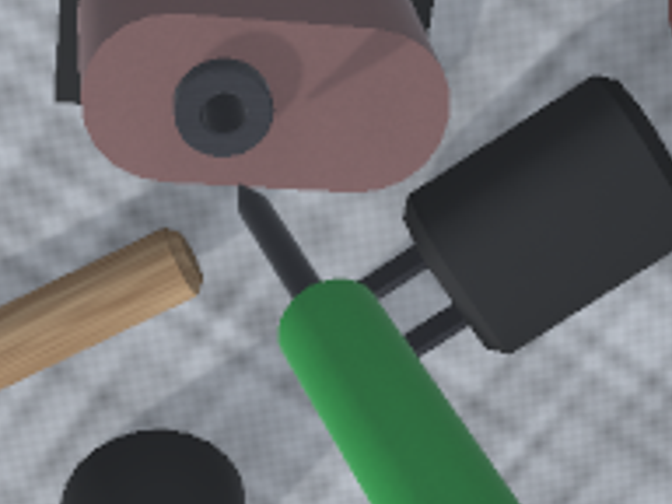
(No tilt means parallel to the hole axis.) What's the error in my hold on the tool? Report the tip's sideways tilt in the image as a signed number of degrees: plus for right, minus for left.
-11°
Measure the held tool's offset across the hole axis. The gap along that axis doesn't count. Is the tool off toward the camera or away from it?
away
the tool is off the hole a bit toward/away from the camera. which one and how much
away, 8.6 mm
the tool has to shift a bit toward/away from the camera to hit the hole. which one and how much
toward, 8.6 mm
